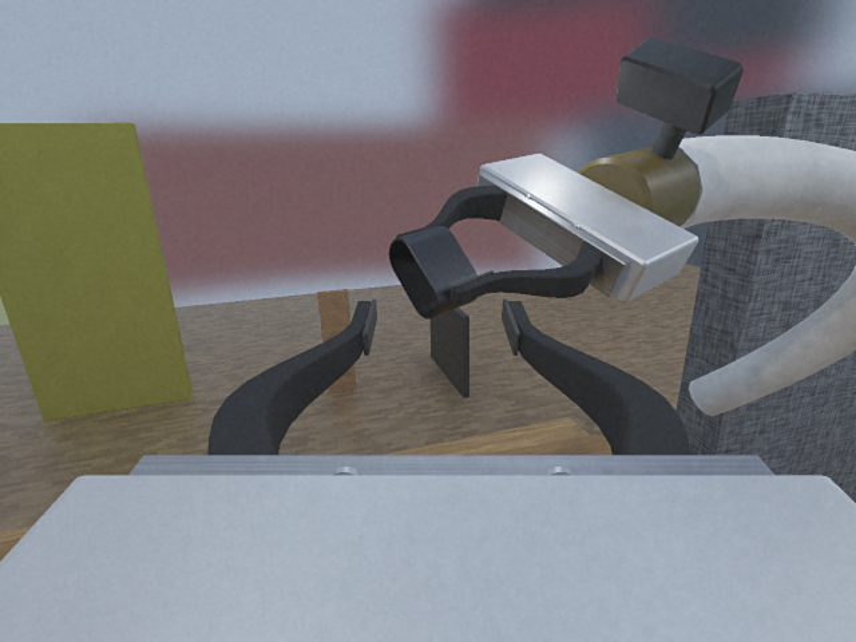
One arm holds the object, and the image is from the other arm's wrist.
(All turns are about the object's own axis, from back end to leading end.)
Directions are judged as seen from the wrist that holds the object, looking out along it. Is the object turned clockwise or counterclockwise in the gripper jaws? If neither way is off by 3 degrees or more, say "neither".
Counterclockwise

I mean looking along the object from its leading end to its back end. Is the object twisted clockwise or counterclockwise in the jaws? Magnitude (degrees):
26 degrees clockwise

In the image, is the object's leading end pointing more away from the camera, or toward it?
Toward

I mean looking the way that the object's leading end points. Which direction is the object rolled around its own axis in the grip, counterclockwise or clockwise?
Counterclockwise
